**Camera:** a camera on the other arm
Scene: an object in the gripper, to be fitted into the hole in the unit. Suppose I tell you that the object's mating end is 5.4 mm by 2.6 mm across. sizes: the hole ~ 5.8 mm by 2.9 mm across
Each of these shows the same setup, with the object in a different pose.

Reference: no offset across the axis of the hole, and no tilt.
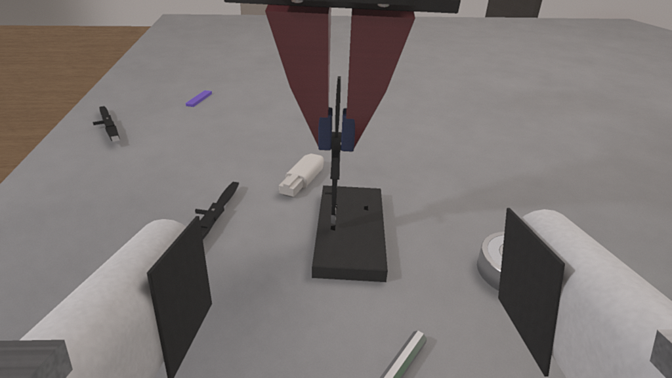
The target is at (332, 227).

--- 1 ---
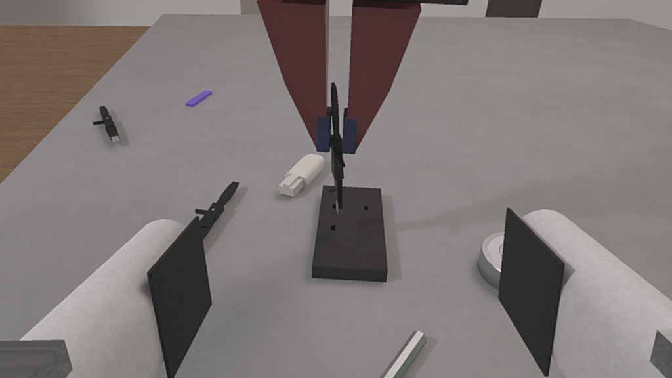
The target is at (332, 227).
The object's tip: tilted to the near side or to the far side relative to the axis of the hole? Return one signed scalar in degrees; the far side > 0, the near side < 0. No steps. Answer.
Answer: +15

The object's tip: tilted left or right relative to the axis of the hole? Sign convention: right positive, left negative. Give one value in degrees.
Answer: +4

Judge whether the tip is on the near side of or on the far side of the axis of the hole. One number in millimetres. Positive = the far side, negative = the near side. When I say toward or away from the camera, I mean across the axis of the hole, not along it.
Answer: +0.2

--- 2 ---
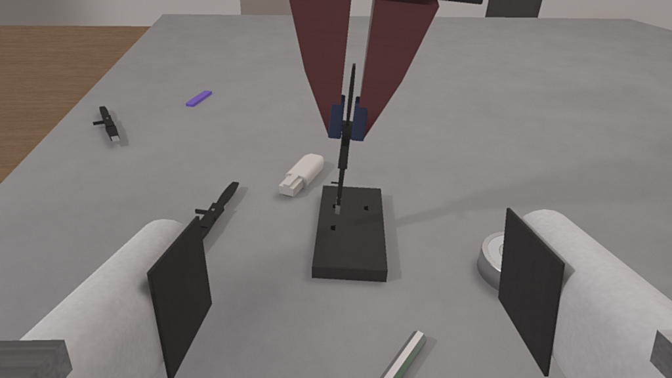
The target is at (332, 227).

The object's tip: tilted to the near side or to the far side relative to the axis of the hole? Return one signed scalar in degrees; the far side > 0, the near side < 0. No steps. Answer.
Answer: 0

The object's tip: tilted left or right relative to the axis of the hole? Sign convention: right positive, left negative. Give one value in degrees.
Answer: -3

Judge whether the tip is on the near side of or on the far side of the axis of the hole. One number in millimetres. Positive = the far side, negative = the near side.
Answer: +0.4

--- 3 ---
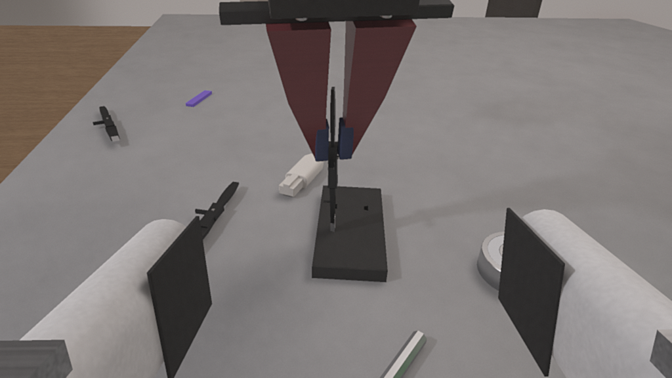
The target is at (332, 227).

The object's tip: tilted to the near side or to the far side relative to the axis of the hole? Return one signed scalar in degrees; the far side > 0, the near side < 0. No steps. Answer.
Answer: +1

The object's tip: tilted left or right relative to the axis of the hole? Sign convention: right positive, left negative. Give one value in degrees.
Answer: +2

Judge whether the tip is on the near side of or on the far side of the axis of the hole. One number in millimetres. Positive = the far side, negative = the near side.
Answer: -1.7

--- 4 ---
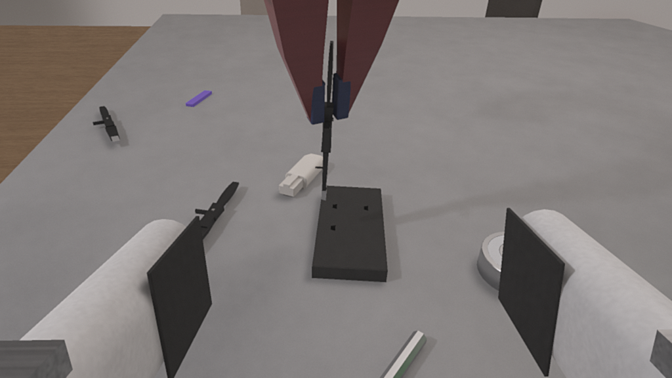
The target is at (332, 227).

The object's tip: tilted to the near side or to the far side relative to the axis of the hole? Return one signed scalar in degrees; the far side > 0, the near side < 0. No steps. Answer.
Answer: +2

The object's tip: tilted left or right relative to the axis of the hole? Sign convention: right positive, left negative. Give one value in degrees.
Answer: -1

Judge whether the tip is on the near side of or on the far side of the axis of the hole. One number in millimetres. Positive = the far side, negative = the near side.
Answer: -1.6

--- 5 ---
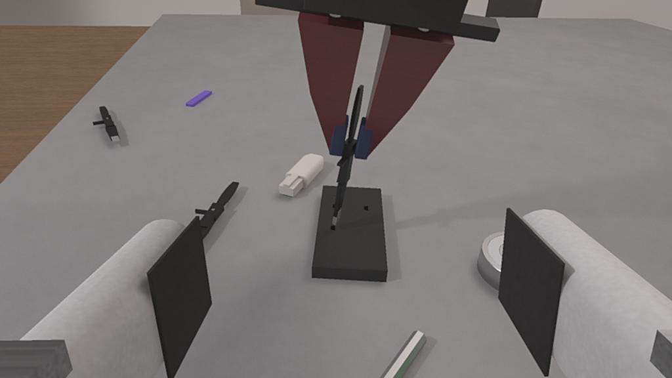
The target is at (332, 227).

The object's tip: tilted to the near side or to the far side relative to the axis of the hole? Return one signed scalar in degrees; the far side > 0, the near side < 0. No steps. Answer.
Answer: +5

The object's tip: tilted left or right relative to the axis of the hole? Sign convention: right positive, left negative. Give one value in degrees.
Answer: -6

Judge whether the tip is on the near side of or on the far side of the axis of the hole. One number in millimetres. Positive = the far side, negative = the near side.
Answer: 0.0

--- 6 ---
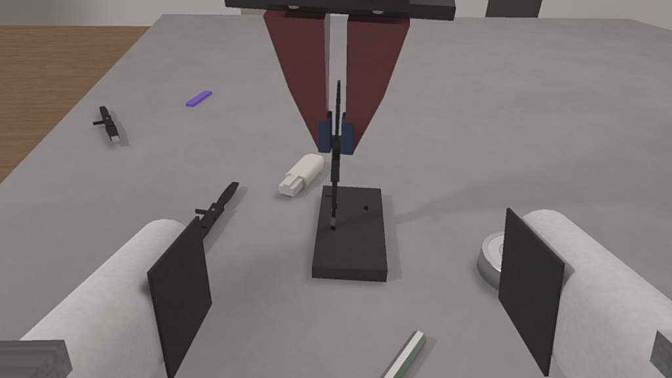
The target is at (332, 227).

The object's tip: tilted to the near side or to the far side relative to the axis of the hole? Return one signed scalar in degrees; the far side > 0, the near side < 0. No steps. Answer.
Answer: -1

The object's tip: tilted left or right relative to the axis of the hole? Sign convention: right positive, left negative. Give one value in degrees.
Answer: 0

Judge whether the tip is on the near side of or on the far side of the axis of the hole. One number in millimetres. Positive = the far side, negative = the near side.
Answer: +1.5

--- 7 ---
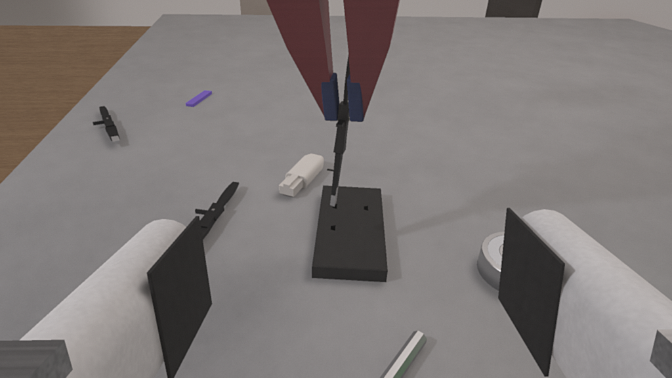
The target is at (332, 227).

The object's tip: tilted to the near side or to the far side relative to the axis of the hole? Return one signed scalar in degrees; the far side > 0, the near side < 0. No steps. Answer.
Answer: -6

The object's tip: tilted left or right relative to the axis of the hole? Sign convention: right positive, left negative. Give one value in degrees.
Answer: -4

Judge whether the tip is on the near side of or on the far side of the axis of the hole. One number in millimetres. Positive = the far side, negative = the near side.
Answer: -11.1
